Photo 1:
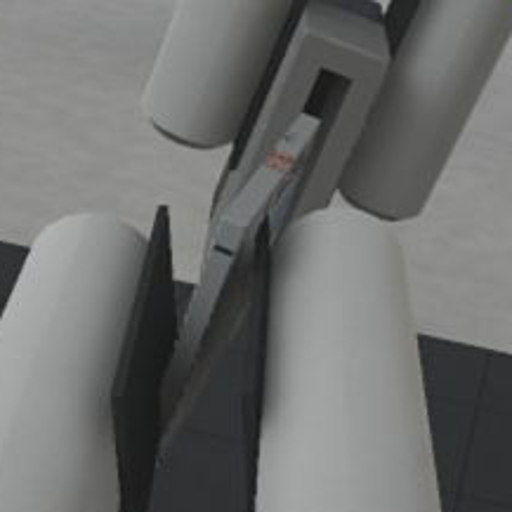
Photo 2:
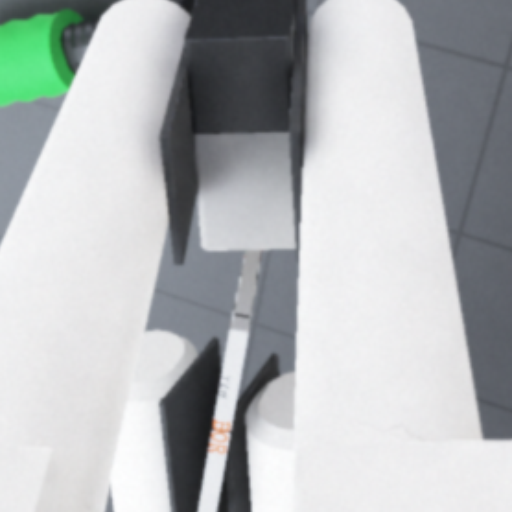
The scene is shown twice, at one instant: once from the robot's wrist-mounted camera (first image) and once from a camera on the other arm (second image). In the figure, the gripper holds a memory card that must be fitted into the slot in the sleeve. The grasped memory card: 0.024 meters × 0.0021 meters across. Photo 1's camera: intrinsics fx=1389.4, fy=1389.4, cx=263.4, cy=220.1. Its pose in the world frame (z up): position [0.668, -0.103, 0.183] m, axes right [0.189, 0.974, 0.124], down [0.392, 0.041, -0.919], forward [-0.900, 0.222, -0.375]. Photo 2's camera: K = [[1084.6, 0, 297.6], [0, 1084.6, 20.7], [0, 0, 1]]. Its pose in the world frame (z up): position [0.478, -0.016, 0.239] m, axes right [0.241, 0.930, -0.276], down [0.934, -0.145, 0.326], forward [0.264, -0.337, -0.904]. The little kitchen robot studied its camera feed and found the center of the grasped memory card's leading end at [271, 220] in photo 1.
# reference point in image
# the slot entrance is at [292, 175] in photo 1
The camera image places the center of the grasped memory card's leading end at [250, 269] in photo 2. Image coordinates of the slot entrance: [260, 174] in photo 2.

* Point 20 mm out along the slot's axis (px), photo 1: [289, 251]
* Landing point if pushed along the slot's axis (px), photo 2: [243, 173]
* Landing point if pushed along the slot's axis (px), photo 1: [274, 171]

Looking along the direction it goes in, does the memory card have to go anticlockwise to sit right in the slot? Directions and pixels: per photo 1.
No

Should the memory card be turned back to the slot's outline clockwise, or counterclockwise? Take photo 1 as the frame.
clockwise
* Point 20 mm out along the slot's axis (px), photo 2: [269, 315]
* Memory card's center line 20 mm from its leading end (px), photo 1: [223, 293]

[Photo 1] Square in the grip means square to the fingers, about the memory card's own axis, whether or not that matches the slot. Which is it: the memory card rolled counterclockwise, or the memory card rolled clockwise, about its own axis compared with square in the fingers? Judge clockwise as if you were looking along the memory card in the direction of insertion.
Clockwise

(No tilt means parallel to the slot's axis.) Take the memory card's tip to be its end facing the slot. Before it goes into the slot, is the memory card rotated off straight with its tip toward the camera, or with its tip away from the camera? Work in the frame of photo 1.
It's rotated with its tip away from the camera.

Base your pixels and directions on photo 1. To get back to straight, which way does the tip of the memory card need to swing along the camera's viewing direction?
Toward the camera
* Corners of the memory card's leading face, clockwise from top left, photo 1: [302, 112], [321, 120], [242, 321], [224, 314]

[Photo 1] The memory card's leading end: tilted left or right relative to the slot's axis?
Right

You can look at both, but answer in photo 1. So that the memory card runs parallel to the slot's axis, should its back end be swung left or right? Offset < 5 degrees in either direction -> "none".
Right
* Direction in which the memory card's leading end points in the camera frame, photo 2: [0.16, -0.92, -0.36]

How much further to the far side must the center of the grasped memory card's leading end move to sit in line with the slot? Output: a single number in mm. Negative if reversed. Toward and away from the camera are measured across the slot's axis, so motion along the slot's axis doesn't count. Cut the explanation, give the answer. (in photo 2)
-0.5
